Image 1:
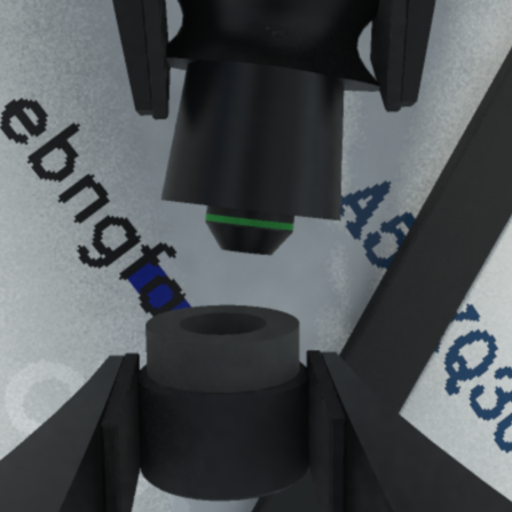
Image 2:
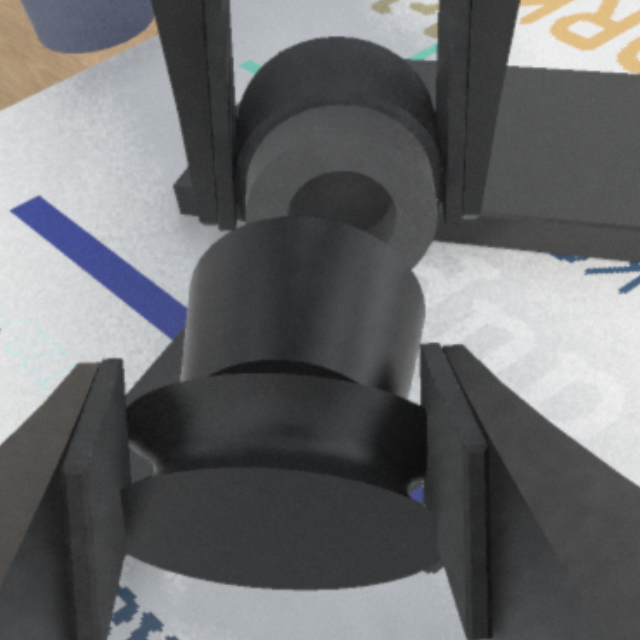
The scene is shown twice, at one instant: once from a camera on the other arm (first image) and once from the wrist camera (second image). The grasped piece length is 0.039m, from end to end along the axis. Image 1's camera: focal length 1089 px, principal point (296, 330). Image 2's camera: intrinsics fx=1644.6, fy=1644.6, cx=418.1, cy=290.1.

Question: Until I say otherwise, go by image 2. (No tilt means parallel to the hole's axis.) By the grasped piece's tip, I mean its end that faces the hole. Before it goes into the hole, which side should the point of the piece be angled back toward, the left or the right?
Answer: It should be angled back toward the left.

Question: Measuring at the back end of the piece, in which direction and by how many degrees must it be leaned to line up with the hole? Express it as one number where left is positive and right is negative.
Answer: -7°

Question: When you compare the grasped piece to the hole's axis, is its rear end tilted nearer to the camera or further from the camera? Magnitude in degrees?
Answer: further, 8 degrees
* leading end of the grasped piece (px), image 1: (246, 252)
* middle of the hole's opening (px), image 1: (222, 323)
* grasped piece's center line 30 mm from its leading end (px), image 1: (268, 51)
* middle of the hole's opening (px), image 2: (341, 218)
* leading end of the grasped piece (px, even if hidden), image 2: (313, 269)
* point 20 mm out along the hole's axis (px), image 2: (347, 312)
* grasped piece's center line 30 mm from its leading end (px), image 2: (283, 462)
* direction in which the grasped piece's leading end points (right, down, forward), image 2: [0.06, -0.68, 0.73]
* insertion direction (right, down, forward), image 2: [-0.07, -0.57, 0.82]
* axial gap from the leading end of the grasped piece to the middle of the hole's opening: 11.1 mm
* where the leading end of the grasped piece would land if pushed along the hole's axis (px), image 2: (311, 218)
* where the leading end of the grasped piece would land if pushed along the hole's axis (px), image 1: (247, 322)

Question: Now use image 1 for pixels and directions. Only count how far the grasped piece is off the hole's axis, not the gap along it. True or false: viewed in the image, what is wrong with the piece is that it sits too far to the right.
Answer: True

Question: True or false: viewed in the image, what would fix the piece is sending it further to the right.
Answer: False
